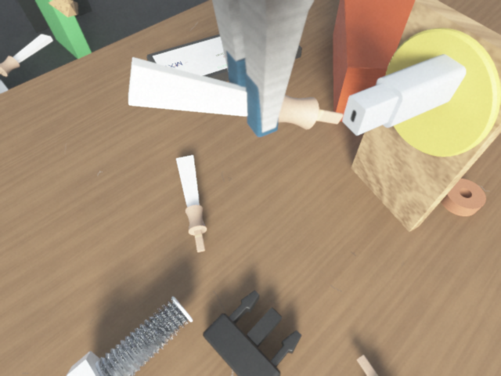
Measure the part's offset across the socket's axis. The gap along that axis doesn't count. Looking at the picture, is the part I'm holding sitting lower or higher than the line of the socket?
higher
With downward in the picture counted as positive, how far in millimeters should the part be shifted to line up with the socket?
+1.0 mm
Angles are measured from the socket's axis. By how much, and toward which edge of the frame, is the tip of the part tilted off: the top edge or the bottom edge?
25° toward the bottom edge
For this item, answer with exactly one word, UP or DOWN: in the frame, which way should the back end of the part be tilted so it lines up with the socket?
DOWN
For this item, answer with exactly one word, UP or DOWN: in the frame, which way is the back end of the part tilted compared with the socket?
UP
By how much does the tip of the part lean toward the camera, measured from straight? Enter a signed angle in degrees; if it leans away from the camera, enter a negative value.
-11°
